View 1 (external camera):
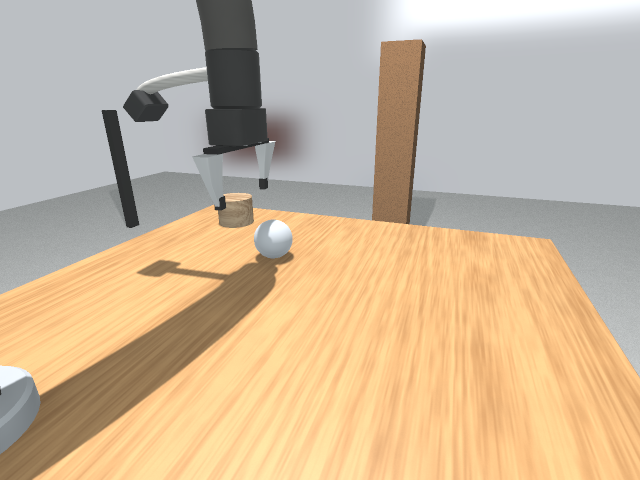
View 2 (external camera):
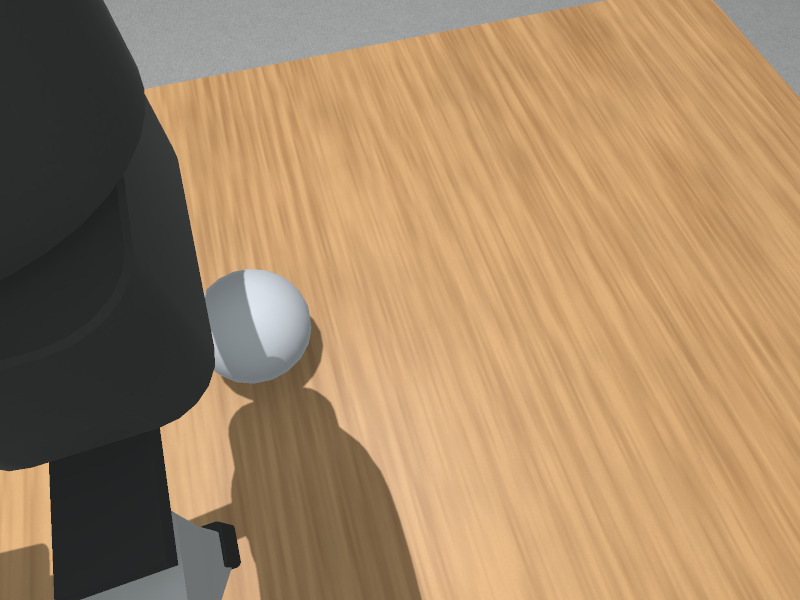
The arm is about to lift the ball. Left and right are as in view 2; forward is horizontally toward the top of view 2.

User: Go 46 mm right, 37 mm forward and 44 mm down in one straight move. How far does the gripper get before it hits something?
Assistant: All the way
